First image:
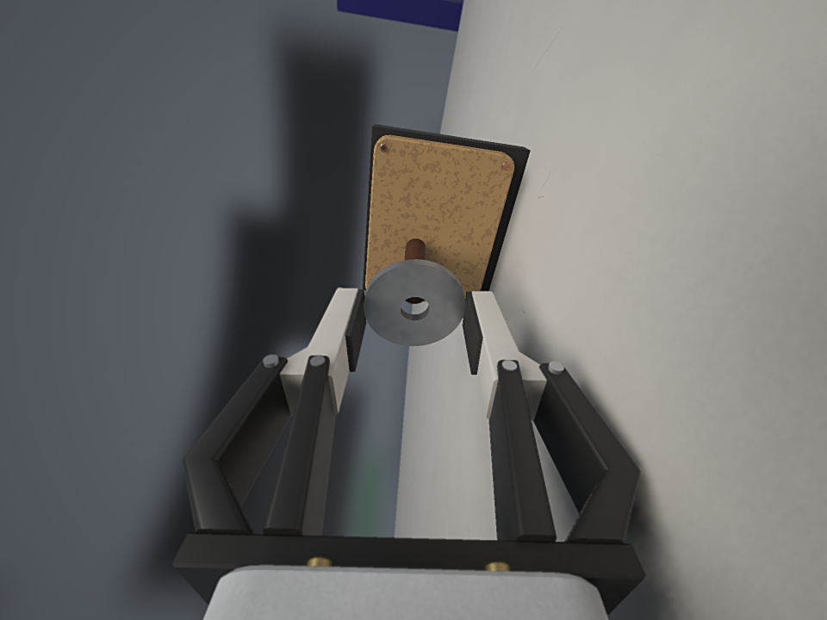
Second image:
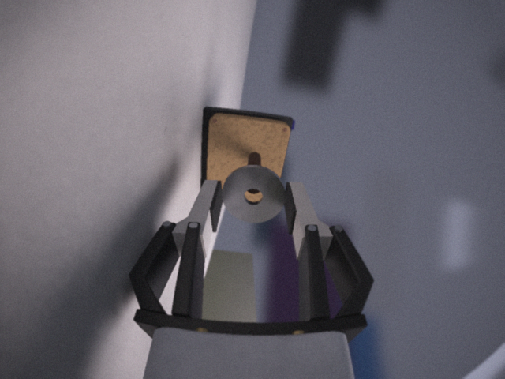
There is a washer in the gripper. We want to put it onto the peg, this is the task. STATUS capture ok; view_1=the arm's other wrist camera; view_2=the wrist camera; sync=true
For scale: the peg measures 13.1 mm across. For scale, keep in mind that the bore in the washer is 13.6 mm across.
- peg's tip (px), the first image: x=414, y=292
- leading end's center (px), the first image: x=414, y=303
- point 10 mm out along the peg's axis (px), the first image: x=414, y=303
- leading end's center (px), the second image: x=253, y=193
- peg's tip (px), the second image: x=253, y=187
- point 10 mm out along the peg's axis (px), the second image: x=253, y=194
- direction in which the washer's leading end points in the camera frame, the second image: [0.07, -0.49, 0.87]
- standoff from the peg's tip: 9 mm
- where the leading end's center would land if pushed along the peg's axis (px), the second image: x=253, y=187
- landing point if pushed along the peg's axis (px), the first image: x=414, y=292
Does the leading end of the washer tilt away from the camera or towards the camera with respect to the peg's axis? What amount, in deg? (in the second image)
away, 4 degrees
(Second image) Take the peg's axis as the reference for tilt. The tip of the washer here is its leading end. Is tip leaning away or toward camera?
away
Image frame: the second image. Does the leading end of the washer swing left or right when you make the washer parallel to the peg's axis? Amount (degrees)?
left, 3 degrees
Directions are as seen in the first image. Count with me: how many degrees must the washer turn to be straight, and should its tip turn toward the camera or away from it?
4 degrees, away from the camera.
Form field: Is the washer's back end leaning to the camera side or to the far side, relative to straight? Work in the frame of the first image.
The back end leans 4° to the far side.
